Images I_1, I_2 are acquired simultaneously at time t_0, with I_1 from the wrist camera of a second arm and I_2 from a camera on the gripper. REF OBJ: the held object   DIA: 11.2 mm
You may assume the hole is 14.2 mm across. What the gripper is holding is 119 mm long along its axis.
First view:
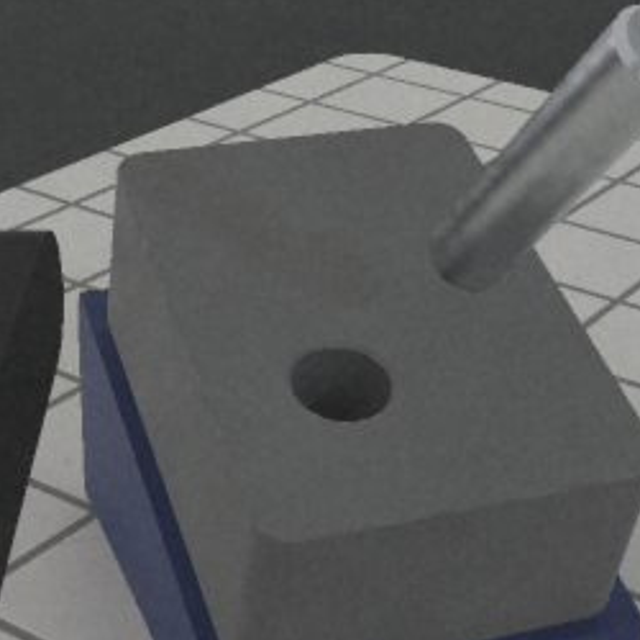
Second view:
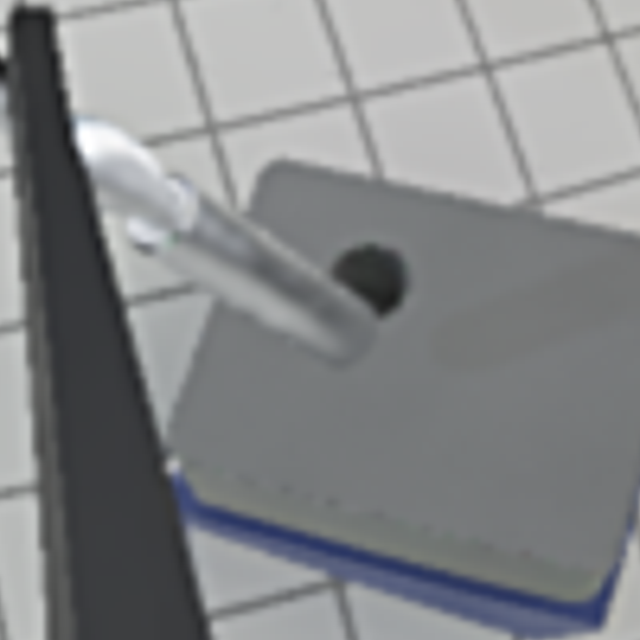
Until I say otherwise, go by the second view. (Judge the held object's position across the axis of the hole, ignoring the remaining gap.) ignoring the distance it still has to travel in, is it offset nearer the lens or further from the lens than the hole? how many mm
nearer the lens, 16 mm

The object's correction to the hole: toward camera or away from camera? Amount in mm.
Away from camera, 16 mm.

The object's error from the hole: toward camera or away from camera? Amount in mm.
Toward camera, 16 mm.

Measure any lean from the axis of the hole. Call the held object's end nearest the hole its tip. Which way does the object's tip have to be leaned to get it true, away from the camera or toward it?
Away

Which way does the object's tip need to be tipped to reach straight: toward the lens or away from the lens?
Away from the lens, by 4°.

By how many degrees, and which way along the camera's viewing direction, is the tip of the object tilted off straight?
4° toward the camera

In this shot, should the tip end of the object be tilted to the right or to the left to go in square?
It should be tilted to the left.

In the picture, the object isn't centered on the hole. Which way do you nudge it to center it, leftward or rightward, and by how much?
Rightward, 5 mm

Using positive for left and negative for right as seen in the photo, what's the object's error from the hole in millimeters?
+5 mm
